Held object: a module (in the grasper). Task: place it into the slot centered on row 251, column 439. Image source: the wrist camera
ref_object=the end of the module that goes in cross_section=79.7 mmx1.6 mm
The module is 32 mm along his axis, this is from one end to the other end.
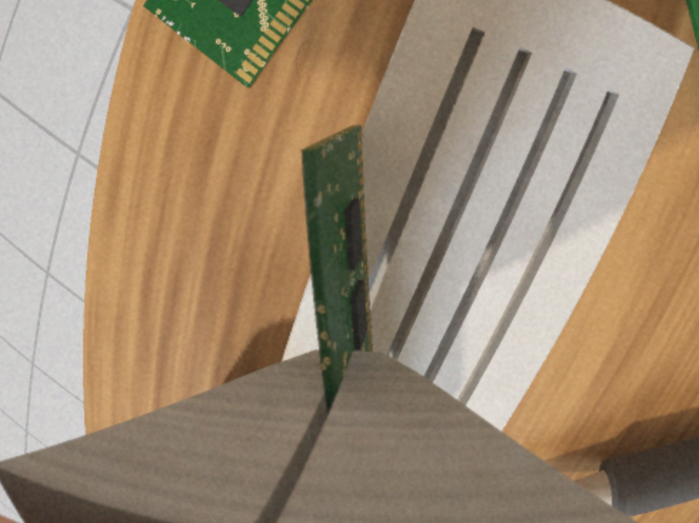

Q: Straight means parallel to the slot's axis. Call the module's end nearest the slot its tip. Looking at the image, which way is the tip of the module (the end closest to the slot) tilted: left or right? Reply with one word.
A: right
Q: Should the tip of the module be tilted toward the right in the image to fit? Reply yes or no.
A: no
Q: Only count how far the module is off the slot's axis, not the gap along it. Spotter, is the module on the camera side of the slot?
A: No
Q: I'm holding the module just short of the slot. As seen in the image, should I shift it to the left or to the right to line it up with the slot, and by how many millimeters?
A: To the right, 11.2 mm
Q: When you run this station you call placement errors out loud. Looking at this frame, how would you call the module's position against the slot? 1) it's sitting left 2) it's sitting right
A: 1
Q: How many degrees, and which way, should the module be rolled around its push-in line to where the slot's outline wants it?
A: 23° clockwise.
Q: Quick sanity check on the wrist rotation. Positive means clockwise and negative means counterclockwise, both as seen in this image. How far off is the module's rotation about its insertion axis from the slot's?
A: -23°
